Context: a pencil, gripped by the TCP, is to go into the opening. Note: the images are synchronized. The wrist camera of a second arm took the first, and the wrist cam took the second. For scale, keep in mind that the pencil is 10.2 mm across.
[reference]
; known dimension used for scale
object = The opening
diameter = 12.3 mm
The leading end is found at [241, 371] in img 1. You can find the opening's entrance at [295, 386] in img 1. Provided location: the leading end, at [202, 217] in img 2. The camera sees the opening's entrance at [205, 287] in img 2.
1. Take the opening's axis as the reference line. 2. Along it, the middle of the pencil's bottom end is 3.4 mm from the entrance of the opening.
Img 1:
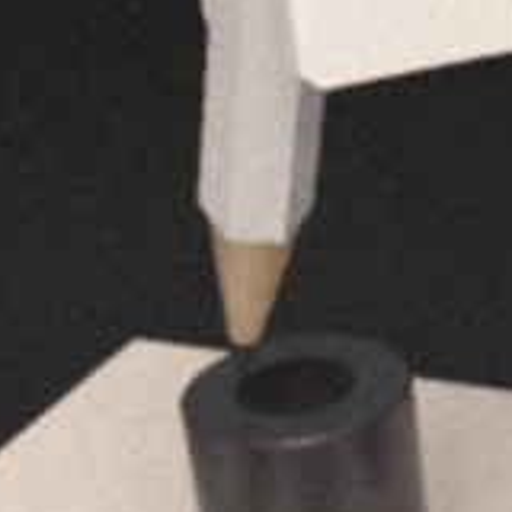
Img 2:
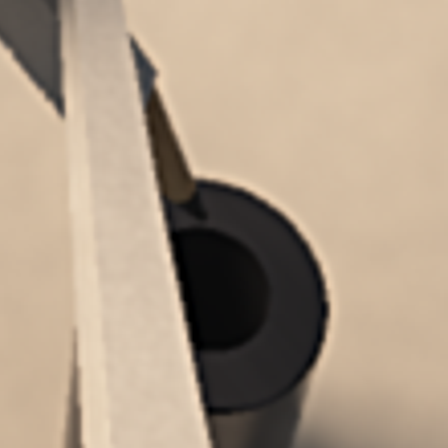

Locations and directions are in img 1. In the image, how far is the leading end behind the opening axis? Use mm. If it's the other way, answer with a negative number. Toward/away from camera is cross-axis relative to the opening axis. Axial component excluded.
-1.9
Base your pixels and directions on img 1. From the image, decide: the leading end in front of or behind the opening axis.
In front
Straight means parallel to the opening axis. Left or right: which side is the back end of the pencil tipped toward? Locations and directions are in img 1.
Right
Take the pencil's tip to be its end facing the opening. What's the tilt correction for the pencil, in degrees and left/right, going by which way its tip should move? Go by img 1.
9° right
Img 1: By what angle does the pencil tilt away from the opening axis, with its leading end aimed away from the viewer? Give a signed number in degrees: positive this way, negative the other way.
25
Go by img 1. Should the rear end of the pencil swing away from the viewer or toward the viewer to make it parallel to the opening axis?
Away
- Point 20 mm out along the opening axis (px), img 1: [268, 200]
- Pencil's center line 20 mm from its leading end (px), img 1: [253, 233]
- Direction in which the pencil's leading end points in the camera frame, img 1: [-0.05, 0.68, 0.73]
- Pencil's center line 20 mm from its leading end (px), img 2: [122, 111]
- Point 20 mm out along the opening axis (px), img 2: [228, 178]
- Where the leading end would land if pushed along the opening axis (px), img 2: [199, 234]
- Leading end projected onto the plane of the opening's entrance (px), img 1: [246, 402]
